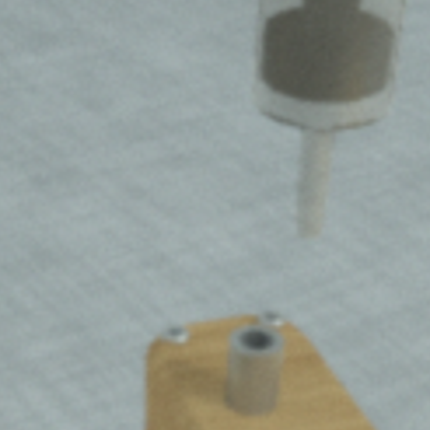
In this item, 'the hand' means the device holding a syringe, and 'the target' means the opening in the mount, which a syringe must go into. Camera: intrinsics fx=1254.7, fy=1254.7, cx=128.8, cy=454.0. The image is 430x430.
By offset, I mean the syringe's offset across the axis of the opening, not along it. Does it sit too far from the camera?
No.
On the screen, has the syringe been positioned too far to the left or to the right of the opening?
It has been positioned too far to the right.
